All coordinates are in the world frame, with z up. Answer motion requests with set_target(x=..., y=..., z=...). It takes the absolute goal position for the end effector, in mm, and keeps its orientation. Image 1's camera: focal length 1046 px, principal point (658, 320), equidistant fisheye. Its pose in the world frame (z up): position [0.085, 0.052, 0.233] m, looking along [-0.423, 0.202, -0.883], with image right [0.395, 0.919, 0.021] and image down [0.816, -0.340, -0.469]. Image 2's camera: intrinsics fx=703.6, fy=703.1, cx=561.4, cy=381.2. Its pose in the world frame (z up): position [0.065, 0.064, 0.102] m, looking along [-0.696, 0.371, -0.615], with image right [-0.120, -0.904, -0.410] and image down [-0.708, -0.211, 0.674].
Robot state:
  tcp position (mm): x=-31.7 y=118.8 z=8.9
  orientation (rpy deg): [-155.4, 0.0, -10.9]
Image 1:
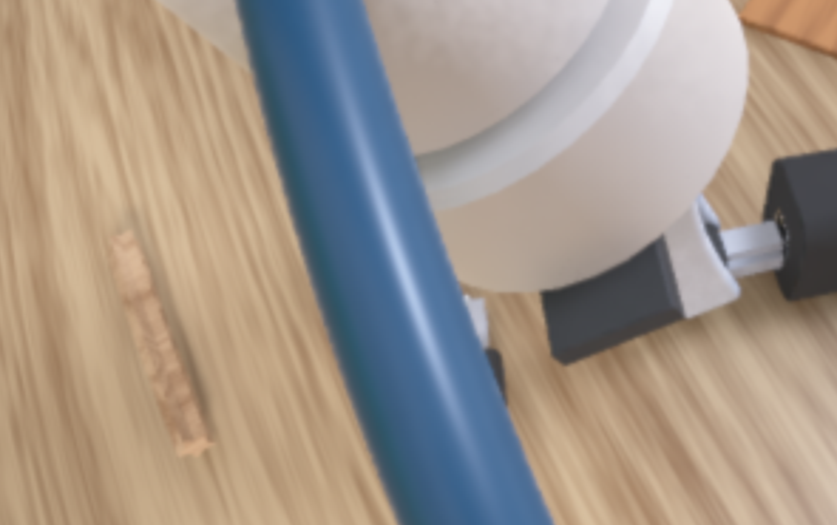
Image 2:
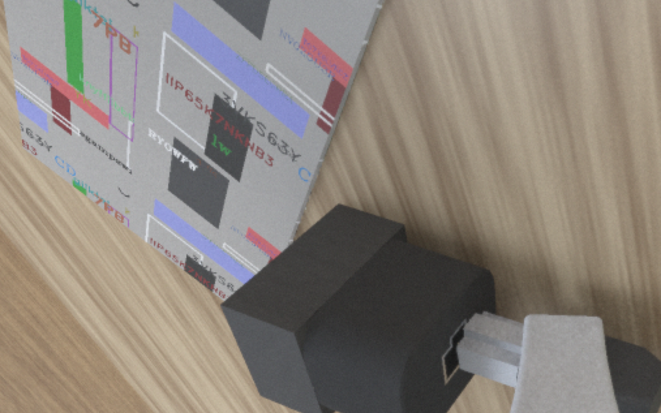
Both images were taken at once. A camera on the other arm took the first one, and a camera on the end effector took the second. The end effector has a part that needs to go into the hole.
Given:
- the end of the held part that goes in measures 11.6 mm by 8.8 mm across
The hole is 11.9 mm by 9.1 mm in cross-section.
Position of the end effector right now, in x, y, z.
x=-31.7 y=118.8 z=8.9
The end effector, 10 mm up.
set_target(x=-31.7, y=118.8, z=18.9)
